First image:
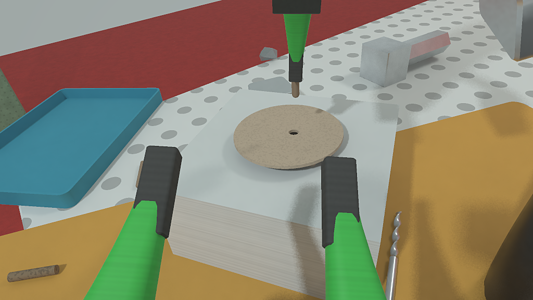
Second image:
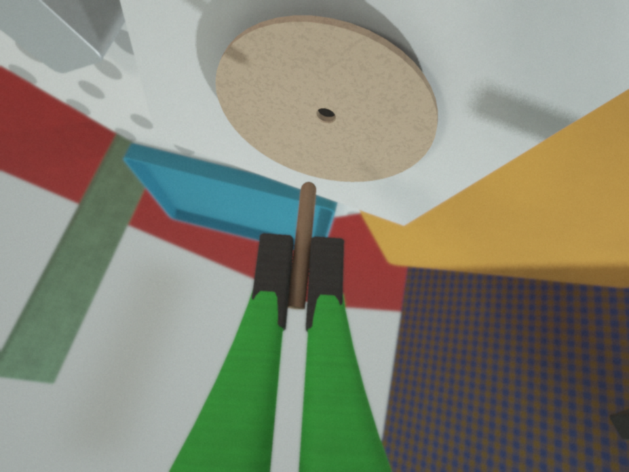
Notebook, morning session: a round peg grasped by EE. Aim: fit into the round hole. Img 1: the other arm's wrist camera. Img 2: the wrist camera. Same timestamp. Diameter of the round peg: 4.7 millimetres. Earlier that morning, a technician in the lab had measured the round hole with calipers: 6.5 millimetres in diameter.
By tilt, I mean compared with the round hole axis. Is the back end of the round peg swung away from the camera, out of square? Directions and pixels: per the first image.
No
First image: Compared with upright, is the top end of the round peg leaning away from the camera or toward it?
toward
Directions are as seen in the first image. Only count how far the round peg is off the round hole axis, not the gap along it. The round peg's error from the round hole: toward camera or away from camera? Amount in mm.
Toward camera, 1.2 mm.
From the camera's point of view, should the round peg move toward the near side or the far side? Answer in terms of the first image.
Toward the far side.
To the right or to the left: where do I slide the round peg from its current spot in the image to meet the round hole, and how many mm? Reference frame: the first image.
To the left, 2.2 mm
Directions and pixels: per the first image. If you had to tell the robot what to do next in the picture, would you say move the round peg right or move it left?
I'd say move it left.
